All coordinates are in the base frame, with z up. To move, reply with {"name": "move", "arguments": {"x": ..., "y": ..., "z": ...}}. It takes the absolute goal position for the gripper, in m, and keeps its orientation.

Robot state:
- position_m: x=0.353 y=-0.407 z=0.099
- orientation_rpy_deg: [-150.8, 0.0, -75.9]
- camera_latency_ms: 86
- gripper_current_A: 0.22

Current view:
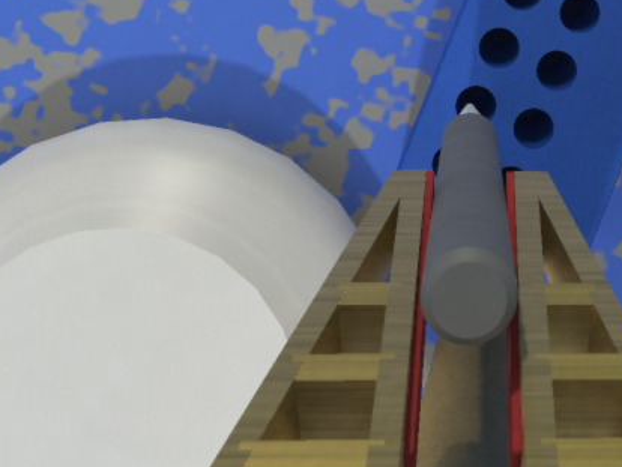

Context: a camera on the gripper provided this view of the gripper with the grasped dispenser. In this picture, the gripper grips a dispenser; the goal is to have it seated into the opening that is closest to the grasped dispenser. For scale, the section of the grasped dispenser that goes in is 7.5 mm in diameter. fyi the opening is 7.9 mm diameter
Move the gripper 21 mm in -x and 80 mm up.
{"name": "move", "arguments": {"x": 0.332, "y": -0.407, "z": 0.179}}

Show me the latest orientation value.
[-150.8, 0.0, -75.9]
